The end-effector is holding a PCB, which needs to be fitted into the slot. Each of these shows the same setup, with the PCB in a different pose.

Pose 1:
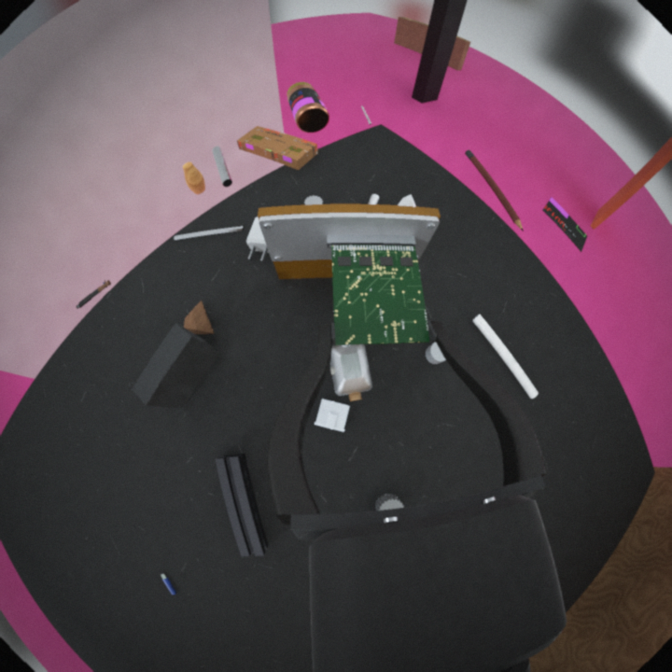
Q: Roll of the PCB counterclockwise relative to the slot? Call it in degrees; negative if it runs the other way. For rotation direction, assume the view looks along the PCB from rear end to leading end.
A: 0

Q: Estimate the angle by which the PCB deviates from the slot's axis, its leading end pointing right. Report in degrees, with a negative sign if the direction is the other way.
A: 0

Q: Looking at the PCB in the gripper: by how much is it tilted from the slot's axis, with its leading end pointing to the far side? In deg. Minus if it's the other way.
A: 0

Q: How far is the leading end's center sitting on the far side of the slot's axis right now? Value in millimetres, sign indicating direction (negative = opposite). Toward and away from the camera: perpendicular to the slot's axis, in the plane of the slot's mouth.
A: -3.8

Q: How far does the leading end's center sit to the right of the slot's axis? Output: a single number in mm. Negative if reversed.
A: +1.4

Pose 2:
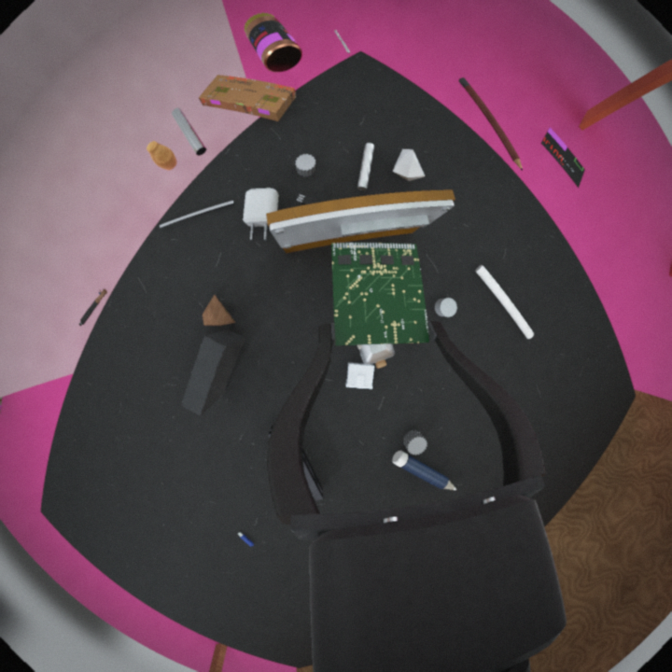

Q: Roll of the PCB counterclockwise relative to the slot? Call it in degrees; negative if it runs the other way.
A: 0

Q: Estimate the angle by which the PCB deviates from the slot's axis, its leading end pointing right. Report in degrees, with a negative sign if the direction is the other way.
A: +4

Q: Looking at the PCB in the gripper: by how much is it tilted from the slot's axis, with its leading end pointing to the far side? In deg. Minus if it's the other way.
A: +20

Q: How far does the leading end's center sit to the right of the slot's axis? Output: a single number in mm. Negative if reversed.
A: -9.9

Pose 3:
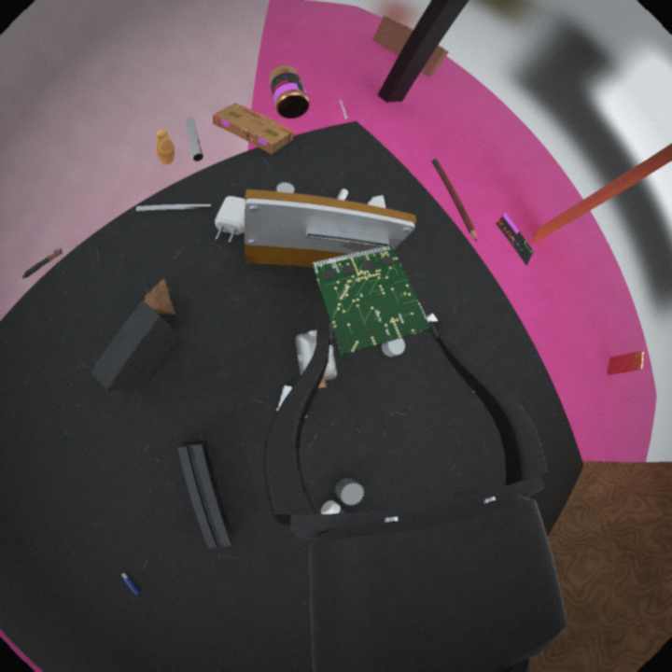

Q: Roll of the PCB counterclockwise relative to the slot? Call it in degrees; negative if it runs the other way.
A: +15

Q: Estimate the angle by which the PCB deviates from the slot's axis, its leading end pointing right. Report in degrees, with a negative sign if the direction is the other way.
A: -15

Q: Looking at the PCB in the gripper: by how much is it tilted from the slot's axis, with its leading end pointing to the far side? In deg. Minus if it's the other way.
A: +9

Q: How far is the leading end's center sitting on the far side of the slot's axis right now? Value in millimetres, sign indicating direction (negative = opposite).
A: -4.2

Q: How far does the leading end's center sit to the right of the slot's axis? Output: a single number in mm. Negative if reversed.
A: +1.5

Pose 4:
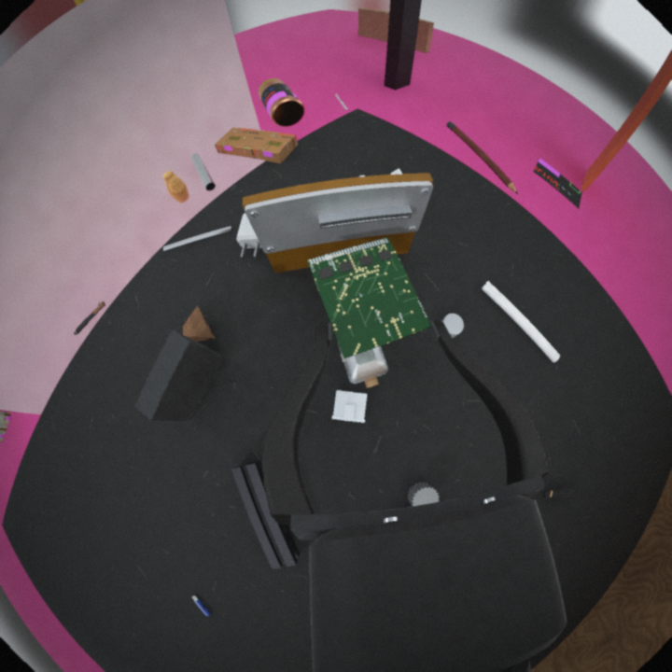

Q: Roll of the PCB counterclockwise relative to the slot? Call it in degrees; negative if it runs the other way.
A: -3

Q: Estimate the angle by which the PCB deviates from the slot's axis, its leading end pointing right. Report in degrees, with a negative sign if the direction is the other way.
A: -10

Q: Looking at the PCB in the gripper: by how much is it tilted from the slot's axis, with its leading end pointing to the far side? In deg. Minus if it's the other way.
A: -4

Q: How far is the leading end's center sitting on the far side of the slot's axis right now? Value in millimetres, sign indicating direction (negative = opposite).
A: +8.9

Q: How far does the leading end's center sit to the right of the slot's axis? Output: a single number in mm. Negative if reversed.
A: -16.3

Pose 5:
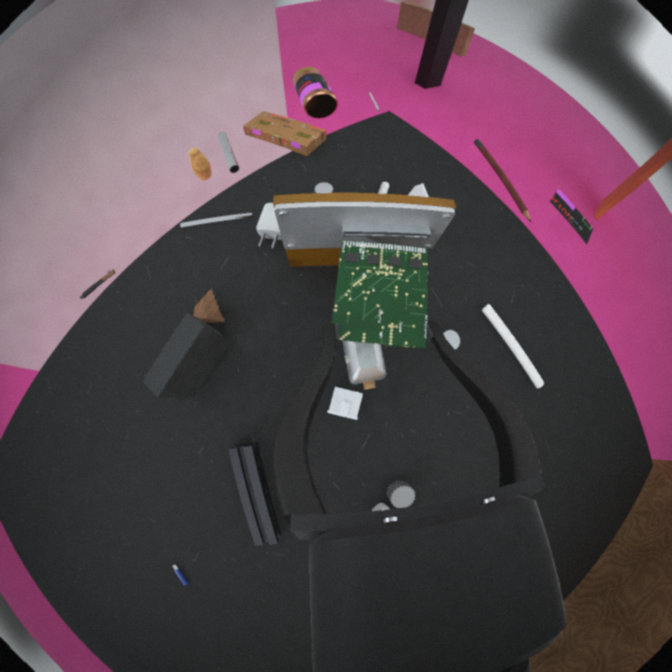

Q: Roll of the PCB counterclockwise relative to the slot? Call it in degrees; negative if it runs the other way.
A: +7

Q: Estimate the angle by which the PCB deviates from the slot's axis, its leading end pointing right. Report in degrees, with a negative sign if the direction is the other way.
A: +9

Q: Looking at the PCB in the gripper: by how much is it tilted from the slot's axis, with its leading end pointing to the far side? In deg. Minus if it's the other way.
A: +2

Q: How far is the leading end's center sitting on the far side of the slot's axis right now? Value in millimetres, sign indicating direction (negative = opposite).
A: -3.1

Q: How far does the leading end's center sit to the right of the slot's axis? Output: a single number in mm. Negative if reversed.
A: -2.7

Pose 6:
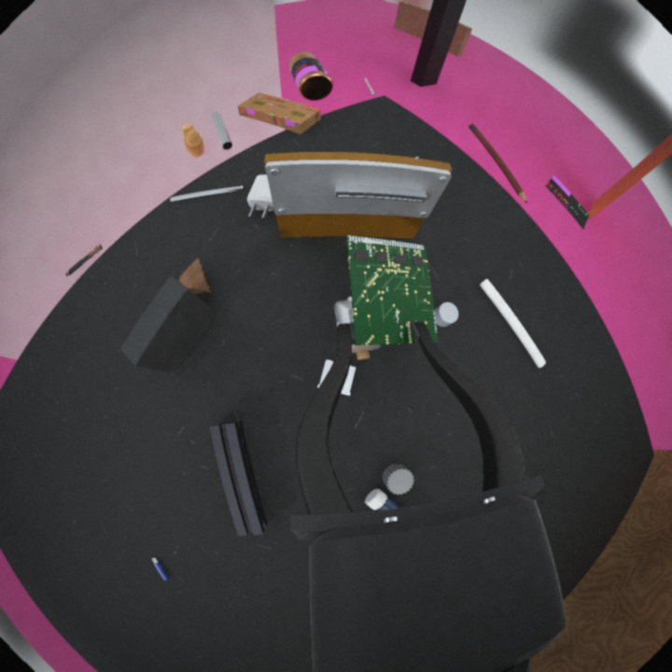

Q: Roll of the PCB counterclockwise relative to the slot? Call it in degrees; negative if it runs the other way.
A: -14

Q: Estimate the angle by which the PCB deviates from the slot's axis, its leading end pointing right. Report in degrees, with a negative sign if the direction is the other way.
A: 0

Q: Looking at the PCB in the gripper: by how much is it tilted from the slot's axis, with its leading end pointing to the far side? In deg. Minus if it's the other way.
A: -5

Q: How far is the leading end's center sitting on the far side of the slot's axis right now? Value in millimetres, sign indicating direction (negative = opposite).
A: +11.1

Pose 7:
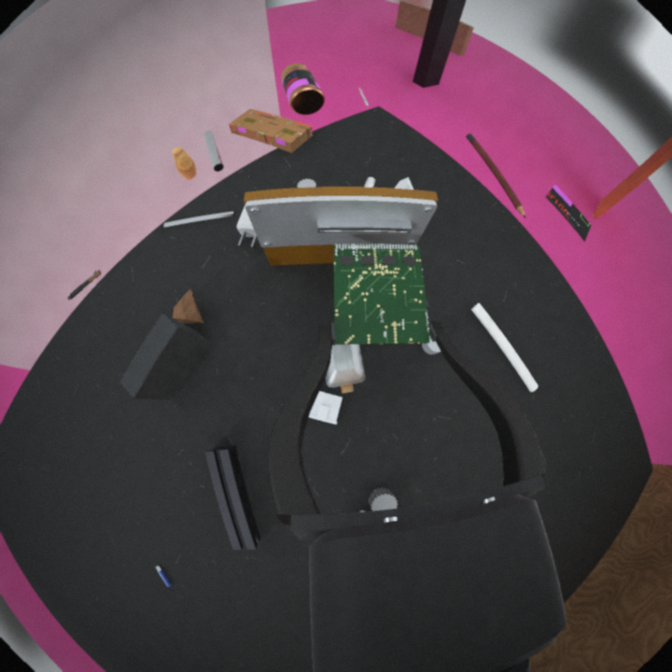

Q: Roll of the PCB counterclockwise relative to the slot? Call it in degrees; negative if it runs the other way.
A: +3

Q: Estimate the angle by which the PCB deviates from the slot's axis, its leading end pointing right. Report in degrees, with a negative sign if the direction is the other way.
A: +1

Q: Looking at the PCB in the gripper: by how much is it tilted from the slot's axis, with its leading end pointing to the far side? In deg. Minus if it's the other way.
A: +1

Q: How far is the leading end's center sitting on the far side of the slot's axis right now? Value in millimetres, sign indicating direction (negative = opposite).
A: +8.8

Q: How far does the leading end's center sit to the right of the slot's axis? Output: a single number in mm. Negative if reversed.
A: +6.8

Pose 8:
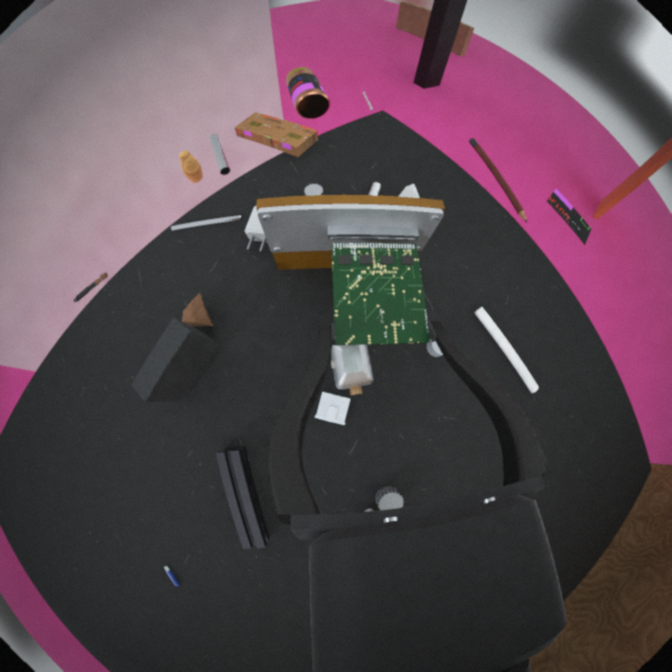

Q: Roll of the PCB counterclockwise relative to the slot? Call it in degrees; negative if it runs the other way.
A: 0

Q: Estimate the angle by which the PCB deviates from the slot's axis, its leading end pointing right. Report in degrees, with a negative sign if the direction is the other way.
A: 0

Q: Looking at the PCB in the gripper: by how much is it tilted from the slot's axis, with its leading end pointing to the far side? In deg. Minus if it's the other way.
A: 0

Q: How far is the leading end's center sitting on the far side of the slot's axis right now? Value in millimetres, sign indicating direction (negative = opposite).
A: 0.0

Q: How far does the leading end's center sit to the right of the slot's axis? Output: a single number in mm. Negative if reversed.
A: 0.0
